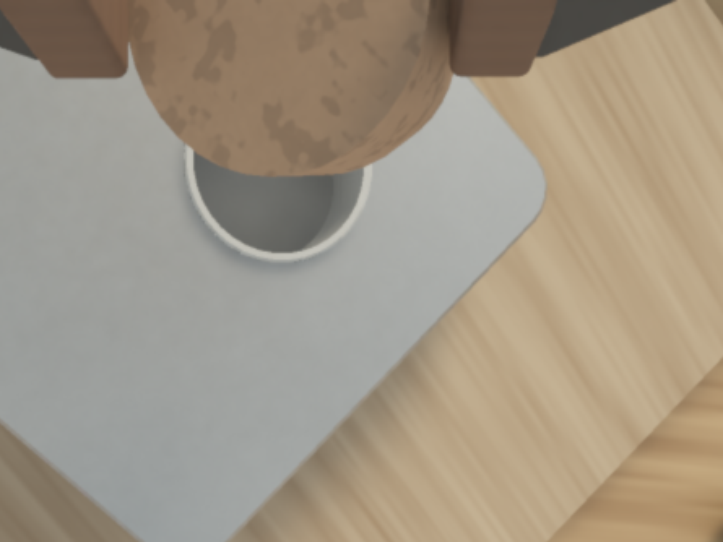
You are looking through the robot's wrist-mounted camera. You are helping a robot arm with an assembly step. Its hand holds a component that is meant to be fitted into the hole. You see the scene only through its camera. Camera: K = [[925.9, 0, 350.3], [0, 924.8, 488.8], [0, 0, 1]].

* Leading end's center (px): (367, 55)
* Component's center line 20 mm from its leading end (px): (290, 13)
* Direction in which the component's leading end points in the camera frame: [0.33, -0.26, 0.91]
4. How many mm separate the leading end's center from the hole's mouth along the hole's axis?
Hard to tell when looking along the axis: roughly 40 to 55 mm. A side view would help.
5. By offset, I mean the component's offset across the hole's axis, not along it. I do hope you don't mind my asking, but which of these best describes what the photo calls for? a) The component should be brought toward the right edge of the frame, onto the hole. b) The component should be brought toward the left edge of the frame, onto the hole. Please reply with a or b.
b
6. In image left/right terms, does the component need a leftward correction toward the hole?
Yes
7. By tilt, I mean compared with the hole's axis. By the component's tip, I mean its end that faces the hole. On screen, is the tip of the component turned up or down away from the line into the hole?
up
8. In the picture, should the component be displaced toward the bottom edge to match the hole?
Yes
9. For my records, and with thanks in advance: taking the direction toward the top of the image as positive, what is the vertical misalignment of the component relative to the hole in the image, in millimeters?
+4.8 mm
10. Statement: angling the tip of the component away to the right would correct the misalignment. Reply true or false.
false
